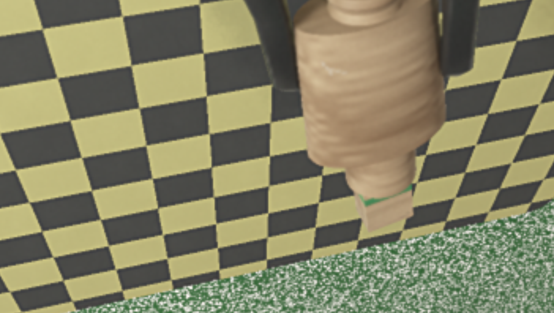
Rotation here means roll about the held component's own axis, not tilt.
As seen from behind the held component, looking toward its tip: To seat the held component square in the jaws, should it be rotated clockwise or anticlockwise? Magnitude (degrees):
Clockwise, 20.0 deg
